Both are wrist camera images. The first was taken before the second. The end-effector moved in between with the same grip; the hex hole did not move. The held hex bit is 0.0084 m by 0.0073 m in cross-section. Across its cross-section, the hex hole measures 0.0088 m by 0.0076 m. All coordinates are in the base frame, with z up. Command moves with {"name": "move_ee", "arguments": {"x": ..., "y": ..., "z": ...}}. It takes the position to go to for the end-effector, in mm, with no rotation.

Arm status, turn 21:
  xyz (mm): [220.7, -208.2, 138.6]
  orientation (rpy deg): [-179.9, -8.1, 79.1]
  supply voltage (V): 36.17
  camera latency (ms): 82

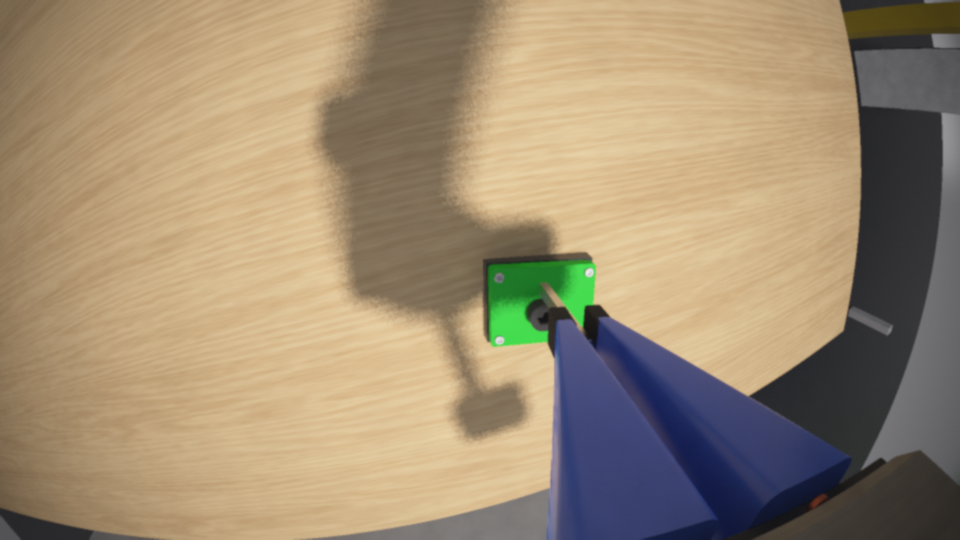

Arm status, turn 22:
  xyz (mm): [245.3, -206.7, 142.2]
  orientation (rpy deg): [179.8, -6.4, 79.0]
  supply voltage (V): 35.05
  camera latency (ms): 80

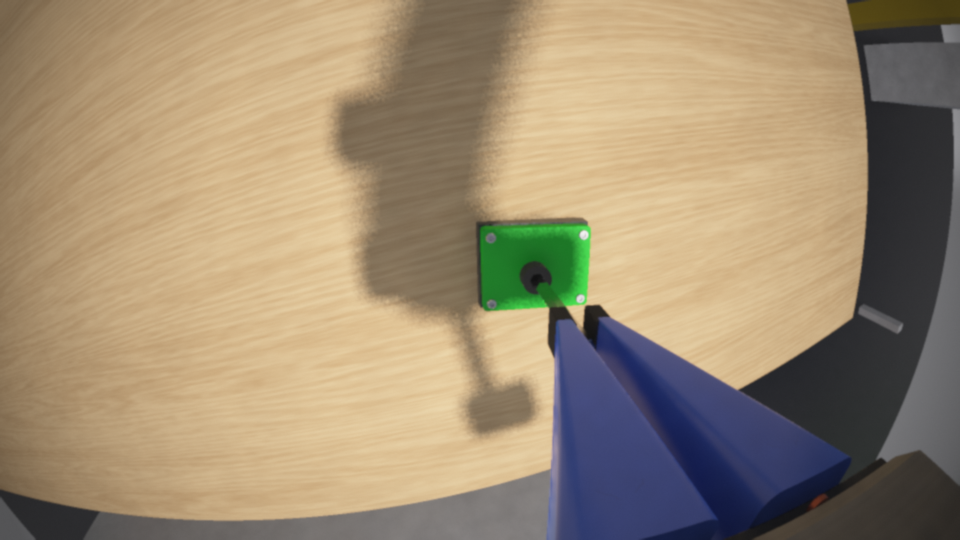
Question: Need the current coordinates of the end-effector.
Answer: [245.3, -206.7, 142.2]
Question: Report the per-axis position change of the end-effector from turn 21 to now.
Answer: [24.6, 1.5, 3.6]
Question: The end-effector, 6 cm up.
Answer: {"name": "move_ee", "arguments": {"x": 245.3, "y": -206.7, "z": 202.2}}
